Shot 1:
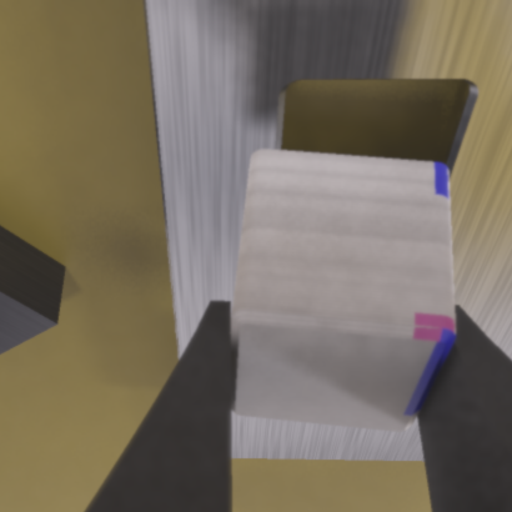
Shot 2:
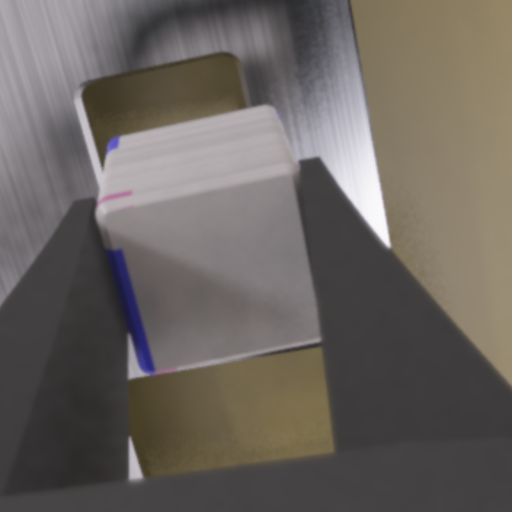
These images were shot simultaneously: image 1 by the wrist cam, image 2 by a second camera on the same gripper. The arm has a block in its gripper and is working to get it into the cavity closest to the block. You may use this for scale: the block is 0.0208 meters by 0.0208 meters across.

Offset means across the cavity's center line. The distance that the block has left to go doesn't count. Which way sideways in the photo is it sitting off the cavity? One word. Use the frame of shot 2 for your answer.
right

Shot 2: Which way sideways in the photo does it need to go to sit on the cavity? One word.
left

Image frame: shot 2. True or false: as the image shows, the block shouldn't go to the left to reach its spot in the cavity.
False

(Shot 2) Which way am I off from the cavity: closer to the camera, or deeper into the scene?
Deeper into the scene.

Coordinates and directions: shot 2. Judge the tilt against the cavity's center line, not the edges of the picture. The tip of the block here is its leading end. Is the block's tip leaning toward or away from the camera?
It's leaning away from the camera.

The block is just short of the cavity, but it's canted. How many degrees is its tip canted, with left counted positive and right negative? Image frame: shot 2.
+5°

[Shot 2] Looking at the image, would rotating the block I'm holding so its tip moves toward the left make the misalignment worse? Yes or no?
Yes

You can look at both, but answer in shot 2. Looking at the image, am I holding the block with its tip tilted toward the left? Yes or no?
Yes
